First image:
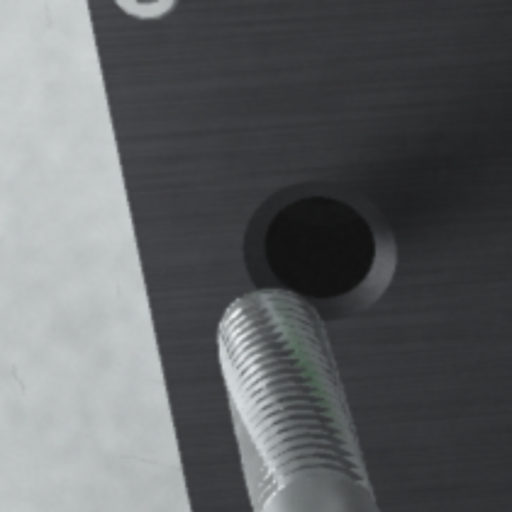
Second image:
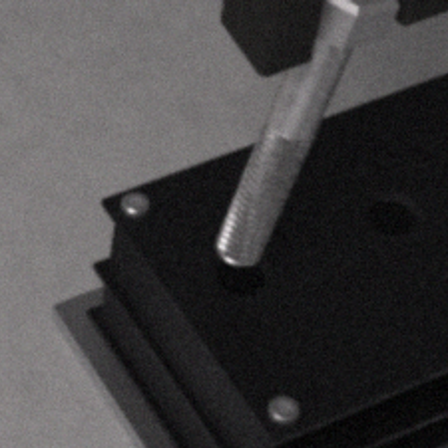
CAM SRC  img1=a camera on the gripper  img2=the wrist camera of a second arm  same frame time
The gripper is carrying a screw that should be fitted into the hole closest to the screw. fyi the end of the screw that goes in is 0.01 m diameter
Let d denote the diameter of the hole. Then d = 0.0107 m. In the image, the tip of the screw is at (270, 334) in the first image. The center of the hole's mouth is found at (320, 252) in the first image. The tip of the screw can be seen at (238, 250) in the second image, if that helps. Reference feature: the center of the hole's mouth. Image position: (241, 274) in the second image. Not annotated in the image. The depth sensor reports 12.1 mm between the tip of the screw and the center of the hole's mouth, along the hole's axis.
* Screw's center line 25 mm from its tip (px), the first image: (306, 474)
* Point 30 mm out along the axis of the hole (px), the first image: (318, 410)
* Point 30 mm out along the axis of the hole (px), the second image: (270, 173)
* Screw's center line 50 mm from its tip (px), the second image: (325, 46)
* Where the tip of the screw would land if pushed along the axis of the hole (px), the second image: (227, 287)
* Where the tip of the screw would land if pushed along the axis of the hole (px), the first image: (273, 275)
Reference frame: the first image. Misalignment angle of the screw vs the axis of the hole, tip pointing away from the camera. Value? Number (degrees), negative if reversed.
1.3
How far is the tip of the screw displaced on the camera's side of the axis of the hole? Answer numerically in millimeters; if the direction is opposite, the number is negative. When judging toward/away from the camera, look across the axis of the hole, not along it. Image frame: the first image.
-2.7
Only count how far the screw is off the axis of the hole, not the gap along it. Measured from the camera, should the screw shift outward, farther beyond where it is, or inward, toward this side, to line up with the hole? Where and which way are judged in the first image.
Inward
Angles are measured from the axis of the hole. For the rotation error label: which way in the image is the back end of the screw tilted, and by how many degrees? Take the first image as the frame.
Right, 8.0°
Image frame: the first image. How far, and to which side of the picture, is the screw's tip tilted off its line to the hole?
8.0° to the left
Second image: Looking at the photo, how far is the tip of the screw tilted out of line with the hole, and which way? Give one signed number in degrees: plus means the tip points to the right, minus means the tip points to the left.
-5.8°
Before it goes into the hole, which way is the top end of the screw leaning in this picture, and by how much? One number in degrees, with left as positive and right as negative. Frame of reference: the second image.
-5.8°
